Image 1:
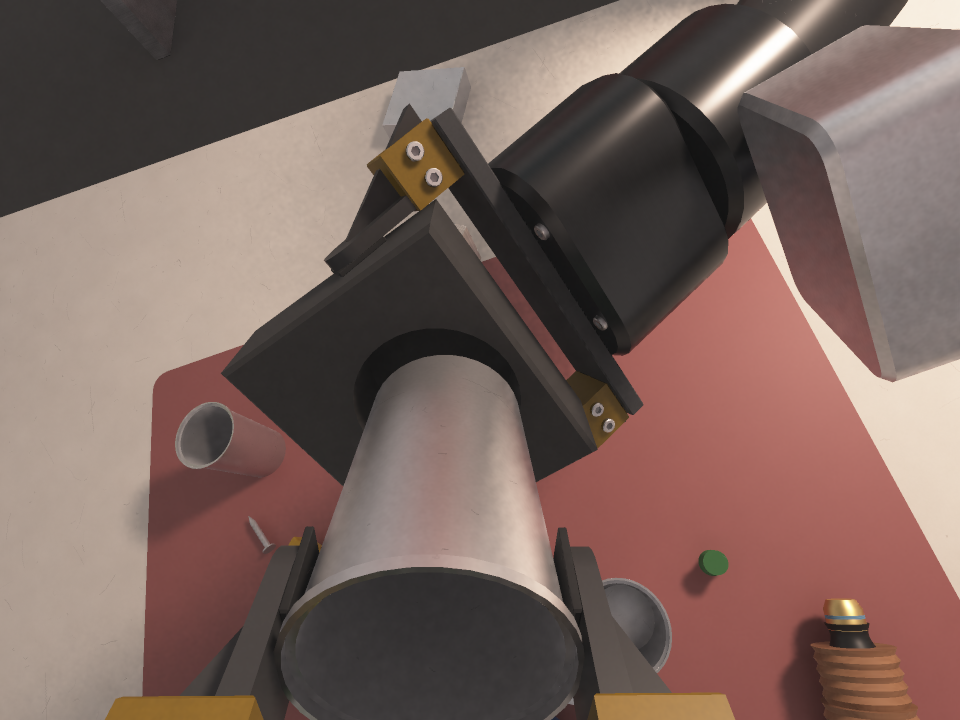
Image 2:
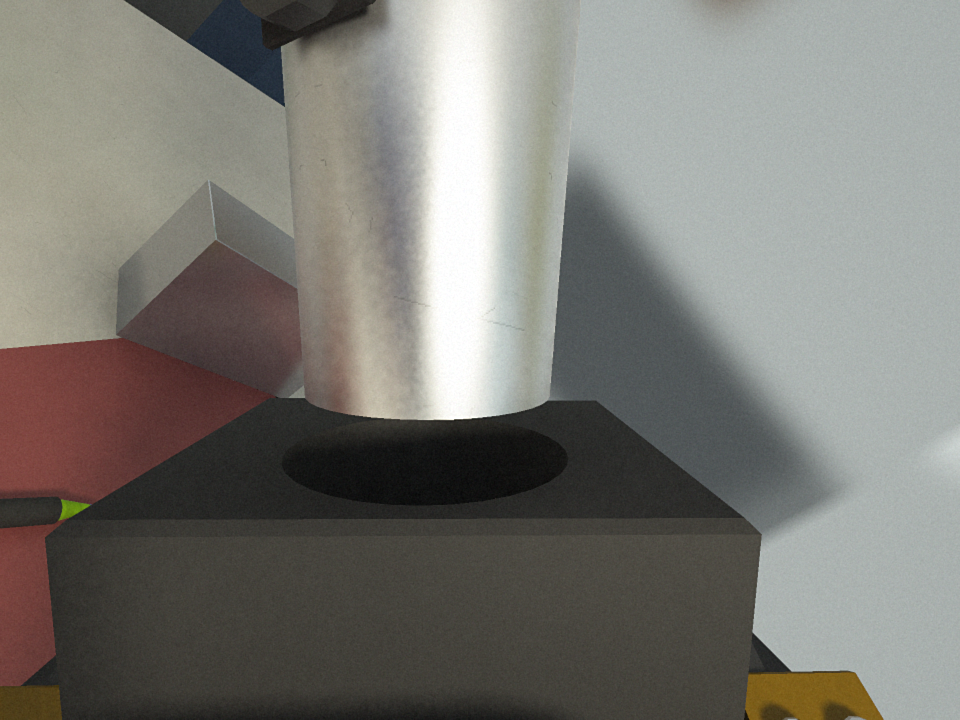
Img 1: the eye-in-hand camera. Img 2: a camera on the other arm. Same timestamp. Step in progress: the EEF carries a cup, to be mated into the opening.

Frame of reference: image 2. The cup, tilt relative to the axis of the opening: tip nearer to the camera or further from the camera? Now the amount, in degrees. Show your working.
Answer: If it were straight, the cup would be seen about 79° from end-on
It's seen about 79° from end-on
Its rear end leans 79 - 79 = 0°
Answer: 0 degrees

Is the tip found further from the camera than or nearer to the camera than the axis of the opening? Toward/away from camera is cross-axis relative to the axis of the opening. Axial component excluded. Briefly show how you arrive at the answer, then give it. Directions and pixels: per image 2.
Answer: Image 2: tip at [429, 390], opening at [428, 449]
Image 1: tip at [446, 419], opening at [437, 404]
Let g be the gap along the axis, d the offset away from image 2's camera, and s the offset to the right in image 2
s ≈ 0.1 mm
In image 2 it looks 9.0 mm out along the axis: 0.95 g + 0.3 d = 9.0
In image 1 it looks 2.5 mm across the axis (right is positive): -0.73 d - 0.69 s = 2.5
Solving: g = 10.6 mm, d = -3.5 mm
Answer: Nearer
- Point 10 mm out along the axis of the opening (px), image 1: [435, 425]
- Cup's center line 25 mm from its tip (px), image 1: [442, 487]
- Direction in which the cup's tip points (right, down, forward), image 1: [-0.02, -0.48, 0.88]
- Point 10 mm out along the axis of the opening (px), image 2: [428, 390]
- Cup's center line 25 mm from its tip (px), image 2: [430, 226]
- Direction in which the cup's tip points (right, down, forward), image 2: [-0.02, 0.99, 0.13]
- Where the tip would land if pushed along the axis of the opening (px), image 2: [429, 456]
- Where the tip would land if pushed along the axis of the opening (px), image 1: [447, 396]
